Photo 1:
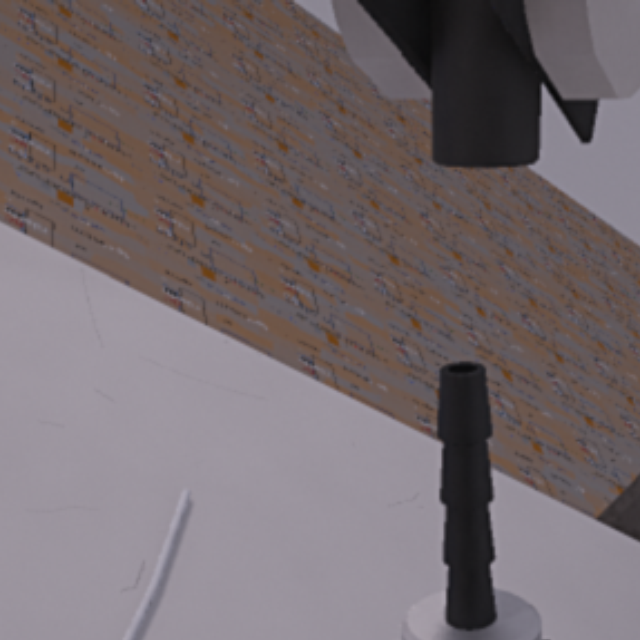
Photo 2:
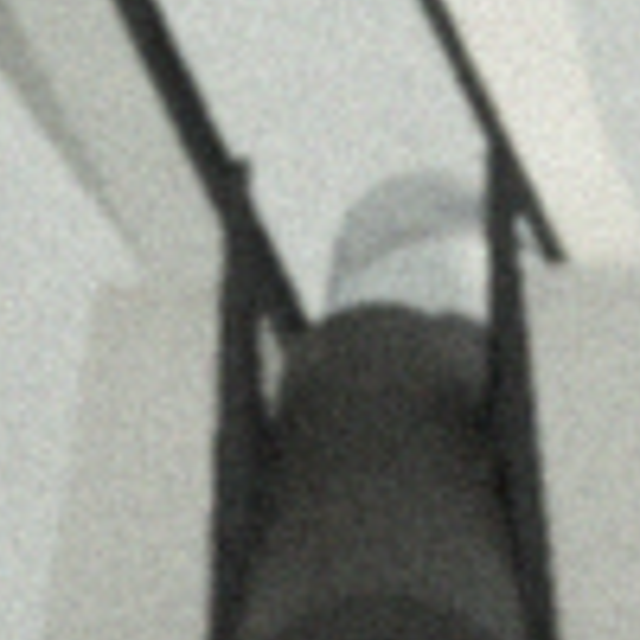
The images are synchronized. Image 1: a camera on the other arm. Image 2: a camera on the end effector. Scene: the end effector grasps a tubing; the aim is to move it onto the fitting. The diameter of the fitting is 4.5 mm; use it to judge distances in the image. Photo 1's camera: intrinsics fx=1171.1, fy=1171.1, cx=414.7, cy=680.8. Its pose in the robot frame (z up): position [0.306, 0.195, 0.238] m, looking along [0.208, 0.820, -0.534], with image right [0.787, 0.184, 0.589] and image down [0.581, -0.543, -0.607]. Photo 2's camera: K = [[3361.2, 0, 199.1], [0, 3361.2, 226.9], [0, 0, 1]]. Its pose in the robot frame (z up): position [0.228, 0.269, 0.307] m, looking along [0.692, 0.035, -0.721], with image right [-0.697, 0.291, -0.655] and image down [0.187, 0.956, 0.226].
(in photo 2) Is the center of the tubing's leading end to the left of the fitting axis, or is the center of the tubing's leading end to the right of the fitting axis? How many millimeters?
3 mm left

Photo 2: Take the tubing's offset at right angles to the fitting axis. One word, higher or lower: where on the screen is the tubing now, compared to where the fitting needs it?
higher

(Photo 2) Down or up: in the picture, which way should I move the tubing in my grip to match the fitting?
down

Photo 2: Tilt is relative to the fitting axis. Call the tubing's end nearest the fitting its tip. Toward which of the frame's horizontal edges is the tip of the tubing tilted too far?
Toward the top edge
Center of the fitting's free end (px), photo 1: [462, 368]
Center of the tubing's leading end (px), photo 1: [485, 163]
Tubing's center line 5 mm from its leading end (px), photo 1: [486, 81]
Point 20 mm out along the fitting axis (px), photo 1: [452, 79]
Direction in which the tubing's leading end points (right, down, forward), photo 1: [0.01, 0.88, 0.47]
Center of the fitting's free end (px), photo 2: [460, 411]
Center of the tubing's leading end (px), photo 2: [379, 402]
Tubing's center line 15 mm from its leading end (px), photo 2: [380, 500]
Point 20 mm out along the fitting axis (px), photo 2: [475, 475]
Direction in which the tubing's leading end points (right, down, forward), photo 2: [0.05, -0.15, 0.99]
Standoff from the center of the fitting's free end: 15 mm
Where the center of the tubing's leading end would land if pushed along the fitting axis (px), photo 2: [379, 362]
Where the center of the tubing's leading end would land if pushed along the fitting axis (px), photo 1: [490, 381]

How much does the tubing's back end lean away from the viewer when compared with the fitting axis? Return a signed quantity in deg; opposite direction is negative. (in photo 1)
5

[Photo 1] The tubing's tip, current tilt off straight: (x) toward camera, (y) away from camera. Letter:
x
